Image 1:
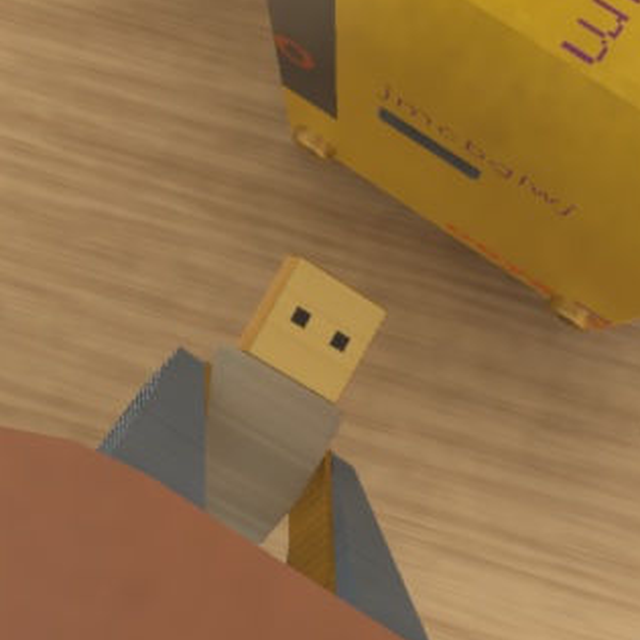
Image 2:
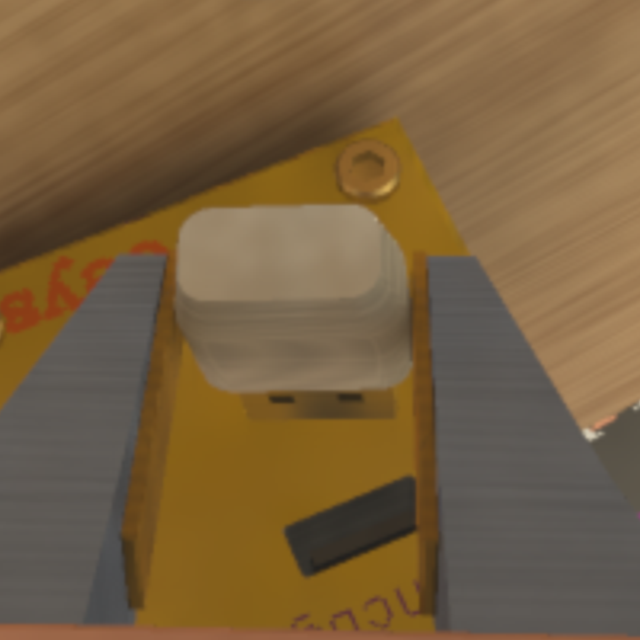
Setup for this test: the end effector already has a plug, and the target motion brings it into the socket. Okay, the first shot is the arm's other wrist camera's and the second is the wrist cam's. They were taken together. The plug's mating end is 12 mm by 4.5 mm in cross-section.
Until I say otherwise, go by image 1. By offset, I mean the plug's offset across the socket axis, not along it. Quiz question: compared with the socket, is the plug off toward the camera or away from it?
Away from it
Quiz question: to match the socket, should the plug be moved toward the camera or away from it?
Toward it
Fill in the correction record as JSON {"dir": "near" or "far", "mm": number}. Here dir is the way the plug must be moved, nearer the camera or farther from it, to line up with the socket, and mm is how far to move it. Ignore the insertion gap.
{"dir": "near", "mm": 6.0}
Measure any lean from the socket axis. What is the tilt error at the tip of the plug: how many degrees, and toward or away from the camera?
3.1° away from the camera
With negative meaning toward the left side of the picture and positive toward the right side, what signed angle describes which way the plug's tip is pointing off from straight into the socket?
-4.7°
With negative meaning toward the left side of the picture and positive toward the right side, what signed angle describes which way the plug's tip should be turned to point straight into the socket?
+4.7°
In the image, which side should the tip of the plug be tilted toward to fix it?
Right
